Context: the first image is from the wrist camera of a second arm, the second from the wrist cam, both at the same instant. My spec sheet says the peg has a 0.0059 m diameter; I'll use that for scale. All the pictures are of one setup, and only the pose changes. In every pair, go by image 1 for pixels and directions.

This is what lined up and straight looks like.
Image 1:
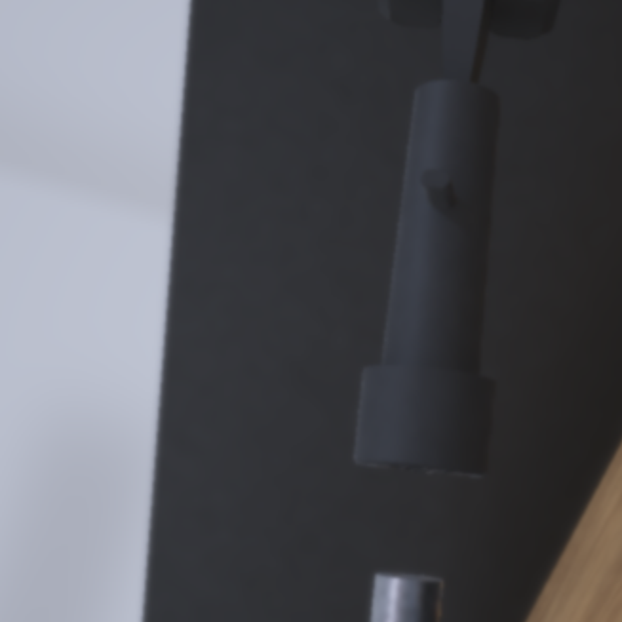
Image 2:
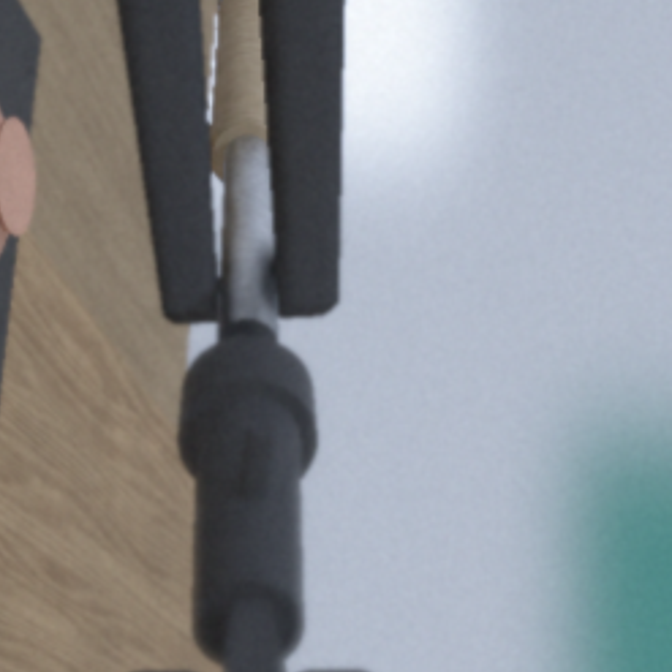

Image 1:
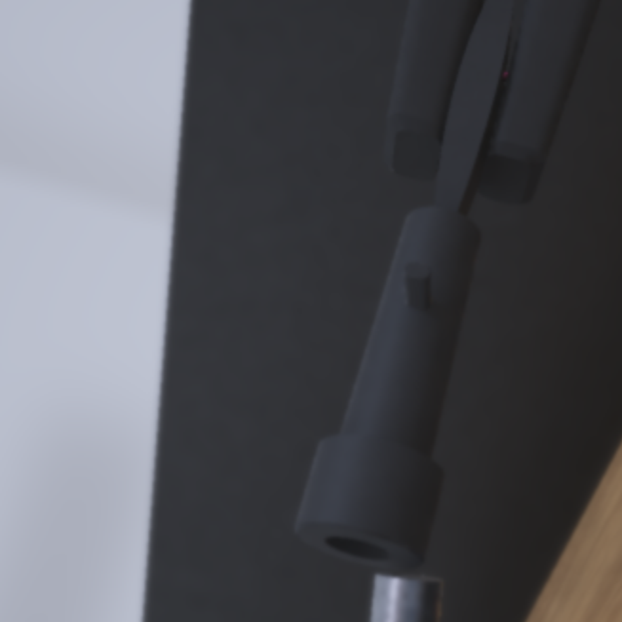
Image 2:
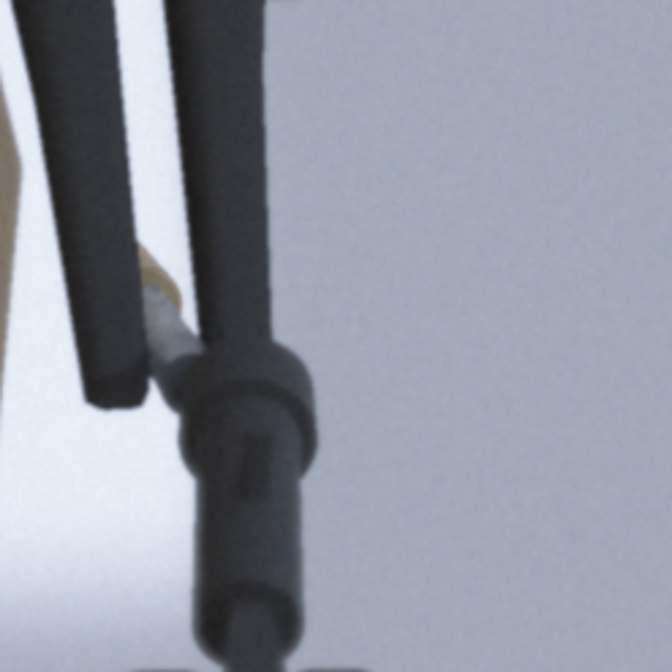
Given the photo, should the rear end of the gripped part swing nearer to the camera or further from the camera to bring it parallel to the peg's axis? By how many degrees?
Nearer, 17°
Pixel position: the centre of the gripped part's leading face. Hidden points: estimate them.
(358, 548)
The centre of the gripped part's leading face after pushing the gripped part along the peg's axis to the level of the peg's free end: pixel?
(356, 571)
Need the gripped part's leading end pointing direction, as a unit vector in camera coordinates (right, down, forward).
[-0.22, 0.91, -0.34]

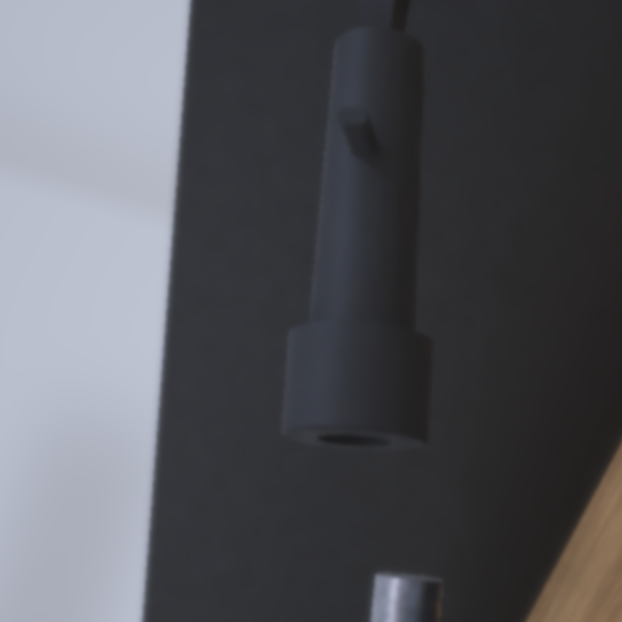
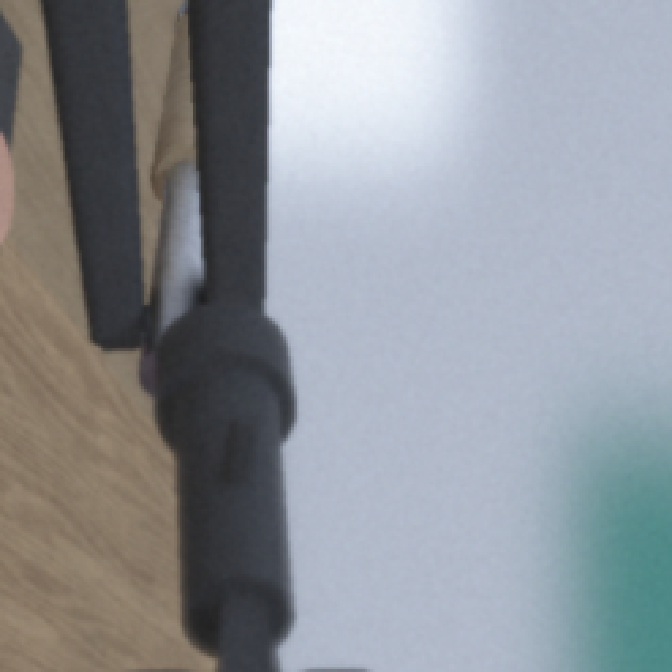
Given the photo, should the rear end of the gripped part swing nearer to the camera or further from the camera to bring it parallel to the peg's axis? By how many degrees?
Nearer, 5°
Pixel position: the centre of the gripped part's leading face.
(355, 440)
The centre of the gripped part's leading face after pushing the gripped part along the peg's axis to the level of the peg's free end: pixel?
(340, 577)
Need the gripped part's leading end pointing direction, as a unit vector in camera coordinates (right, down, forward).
[-0.05, 0.99, -0.13]

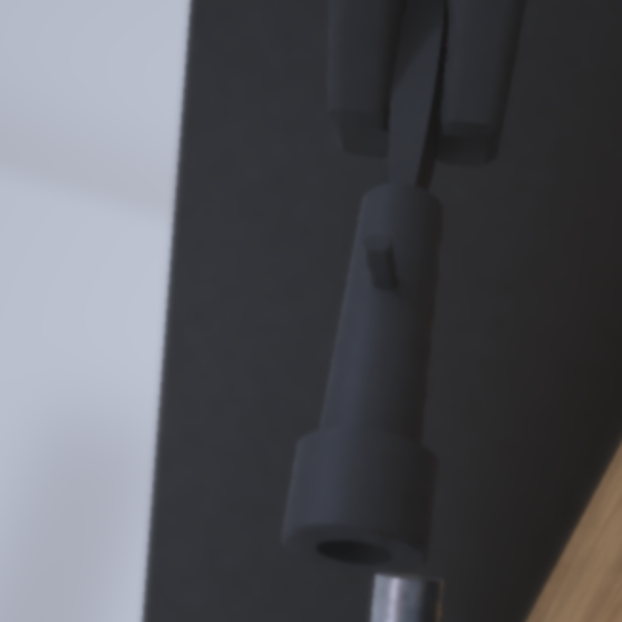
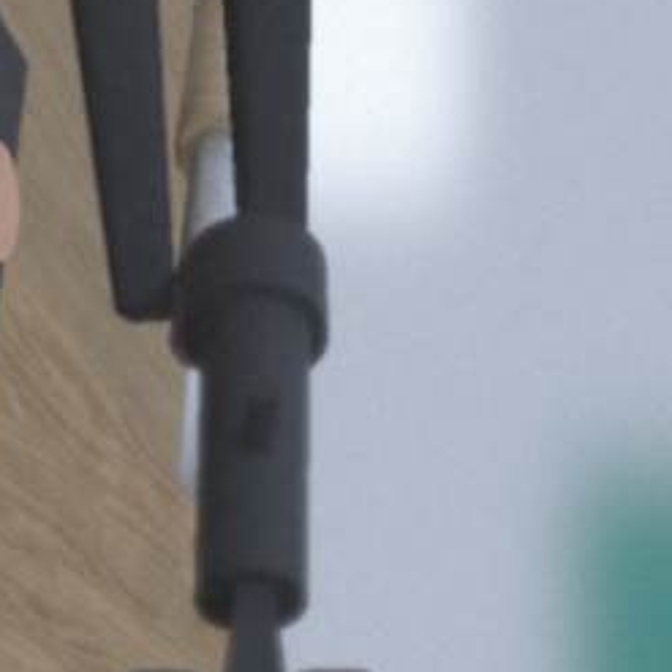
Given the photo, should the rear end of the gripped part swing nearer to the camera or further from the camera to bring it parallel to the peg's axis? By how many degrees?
Nearer, 21°
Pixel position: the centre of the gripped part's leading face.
(354, 552)
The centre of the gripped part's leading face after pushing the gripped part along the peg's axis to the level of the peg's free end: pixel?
(351, 579)
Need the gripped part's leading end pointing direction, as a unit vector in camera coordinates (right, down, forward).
[-0.10, 0.91, -0.39]

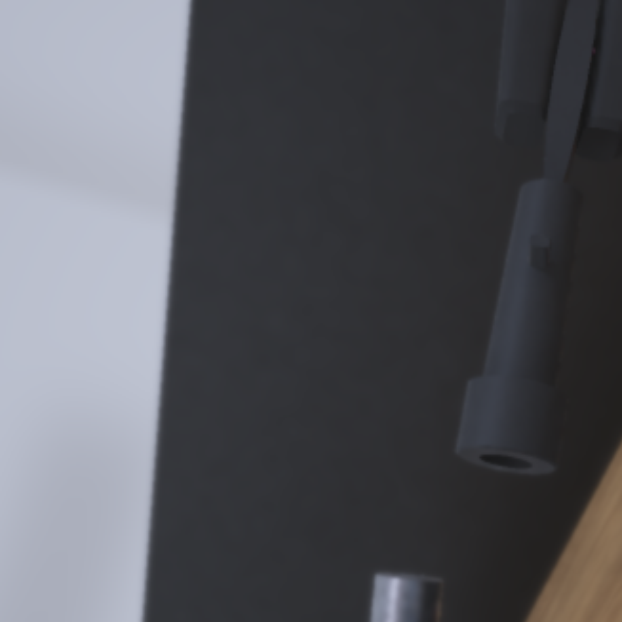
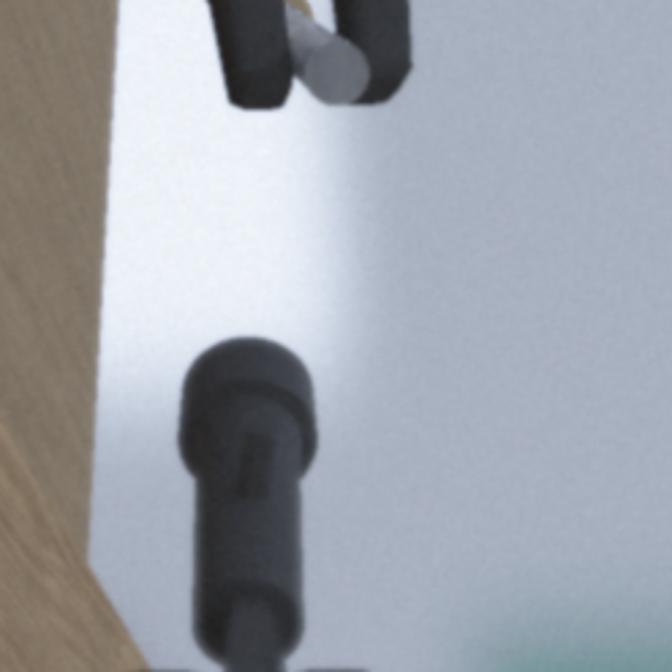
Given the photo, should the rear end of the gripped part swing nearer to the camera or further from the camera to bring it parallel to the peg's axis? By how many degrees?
Nearer, 10°
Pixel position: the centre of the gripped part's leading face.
(506, 461)
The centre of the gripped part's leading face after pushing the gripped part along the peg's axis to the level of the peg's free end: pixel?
(495, 566)
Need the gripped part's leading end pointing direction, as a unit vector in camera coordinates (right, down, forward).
[-0.18, 0.96, -0.20]
